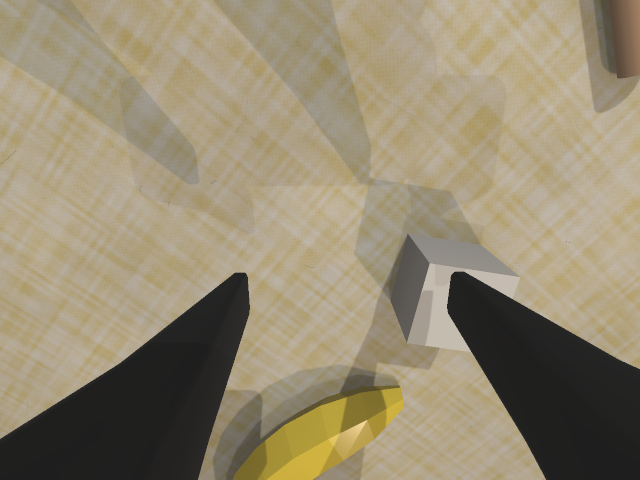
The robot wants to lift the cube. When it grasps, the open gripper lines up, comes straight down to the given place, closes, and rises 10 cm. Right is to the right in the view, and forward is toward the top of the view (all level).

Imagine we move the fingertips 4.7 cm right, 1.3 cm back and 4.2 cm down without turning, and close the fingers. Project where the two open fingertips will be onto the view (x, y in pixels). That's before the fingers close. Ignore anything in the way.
[368, 274] and [516, 273]

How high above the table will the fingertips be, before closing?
0.6 cm

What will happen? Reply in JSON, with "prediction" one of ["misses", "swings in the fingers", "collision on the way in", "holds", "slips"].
{"prediction": "holds"}
